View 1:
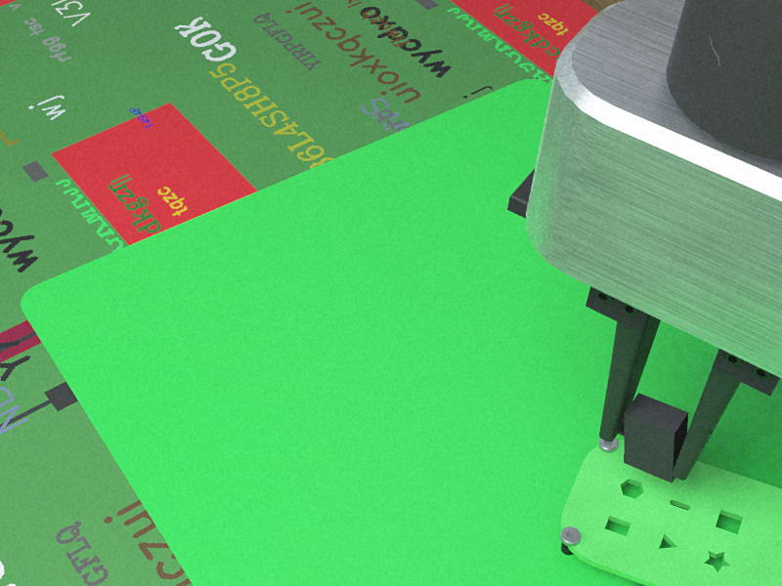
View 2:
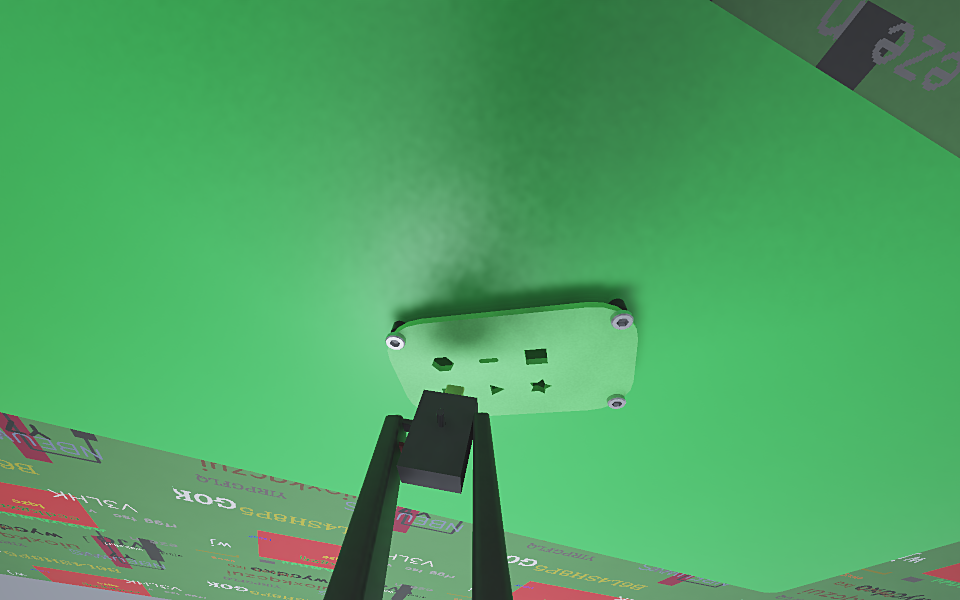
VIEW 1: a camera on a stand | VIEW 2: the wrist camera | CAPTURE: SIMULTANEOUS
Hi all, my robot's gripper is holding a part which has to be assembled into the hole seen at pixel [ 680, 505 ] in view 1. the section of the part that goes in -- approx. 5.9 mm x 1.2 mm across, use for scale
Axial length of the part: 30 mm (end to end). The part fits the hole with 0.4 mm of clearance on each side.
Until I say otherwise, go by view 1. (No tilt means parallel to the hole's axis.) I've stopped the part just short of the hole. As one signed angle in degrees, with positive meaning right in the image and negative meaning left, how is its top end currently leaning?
-7°

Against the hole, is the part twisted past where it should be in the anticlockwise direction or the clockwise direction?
clockwise

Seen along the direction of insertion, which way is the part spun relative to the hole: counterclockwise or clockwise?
It's spun clockwise.

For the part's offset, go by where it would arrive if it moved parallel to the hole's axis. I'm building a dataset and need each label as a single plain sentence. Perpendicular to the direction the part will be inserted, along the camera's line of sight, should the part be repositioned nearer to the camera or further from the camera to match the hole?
It should be repositioned nearer to the camera.

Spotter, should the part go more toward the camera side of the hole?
Yes

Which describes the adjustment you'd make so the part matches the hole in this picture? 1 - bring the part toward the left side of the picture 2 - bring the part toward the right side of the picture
2

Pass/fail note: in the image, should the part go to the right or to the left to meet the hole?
To the right

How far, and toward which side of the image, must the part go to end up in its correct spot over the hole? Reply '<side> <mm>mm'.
right 10.1mm
